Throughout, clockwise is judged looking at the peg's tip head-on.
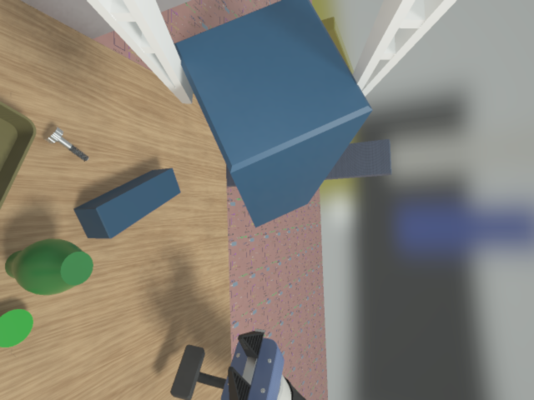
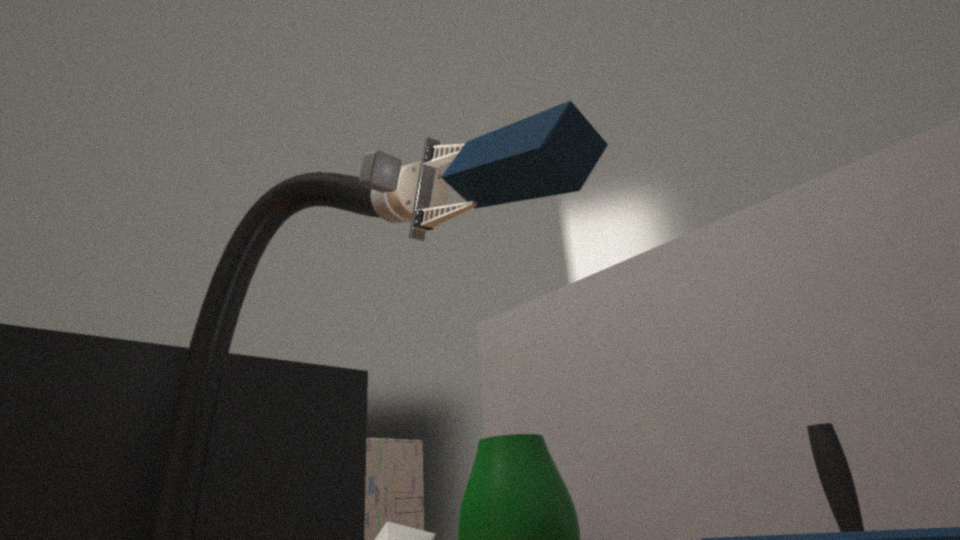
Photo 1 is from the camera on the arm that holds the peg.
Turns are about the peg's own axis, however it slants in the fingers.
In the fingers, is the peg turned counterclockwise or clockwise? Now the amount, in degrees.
Clockwise, 26.9°

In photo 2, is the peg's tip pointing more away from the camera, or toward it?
Toward

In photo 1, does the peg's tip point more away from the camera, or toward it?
Away
